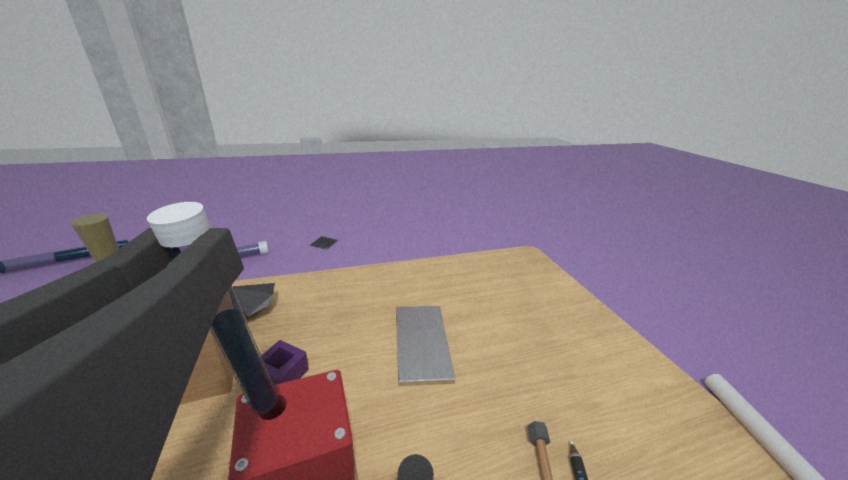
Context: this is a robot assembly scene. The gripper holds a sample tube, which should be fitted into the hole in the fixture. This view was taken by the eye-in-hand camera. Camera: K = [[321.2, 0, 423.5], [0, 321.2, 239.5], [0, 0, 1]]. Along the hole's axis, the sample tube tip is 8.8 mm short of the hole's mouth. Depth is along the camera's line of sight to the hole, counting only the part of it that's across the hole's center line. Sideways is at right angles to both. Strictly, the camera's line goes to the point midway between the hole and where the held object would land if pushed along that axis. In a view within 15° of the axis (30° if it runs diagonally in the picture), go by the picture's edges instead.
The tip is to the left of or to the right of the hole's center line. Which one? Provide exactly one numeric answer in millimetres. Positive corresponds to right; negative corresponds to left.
-2.5

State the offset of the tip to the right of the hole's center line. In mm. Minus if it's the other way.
-2.5

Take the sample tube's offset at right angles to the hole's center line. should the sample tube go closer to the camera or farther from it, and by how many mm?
farther from the camera, 1.8 mm

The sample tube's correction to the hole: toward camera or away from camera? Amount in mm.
Away from camera, 1.8 mm.

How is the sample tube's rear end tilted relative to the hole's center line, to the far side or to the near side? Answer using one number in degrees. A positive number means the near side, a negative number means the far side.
-3

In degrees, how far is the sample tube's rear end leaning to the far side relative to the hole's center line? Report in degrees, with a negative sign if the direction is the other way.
3

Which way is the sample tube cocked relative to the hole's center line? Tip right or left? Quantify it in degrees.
right, 4 degrees

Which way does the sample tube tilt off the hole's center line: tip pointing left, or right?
right

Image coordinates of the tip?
(265, 402)

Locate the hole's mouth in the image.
(272, 406)

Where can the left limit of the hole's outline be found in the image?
(258, 413)

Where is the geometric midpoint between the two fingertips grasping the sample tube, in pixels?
(198, 249)

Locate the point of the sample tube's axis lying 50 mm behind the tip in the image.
(232, 332)

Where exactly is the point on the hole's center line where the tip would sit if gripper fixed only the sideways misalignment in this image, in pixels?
(269, 396)

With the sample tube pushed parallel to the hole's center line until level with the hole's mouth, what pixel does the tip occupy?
(268, 412)

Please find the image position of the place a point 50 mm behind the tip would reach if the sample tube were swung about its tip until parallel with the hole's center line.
(242, 333)

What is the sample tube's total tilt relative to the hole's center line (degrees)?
5 degrees
